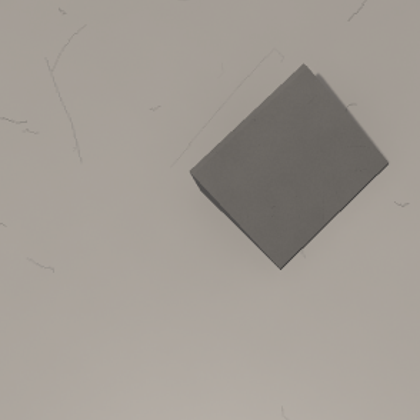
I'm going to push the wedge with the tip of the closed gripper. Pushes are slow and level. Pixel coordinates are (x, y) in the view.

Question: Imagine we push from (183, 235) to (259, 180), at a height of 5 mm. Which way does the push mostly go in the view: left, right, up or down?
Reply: right

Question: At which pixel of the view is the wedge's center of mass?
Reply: (281, 160)

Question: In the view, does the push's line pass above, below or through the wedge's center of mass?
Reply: Through it

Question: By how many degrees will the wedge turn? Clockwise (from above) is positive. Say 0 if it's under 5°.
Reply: 0
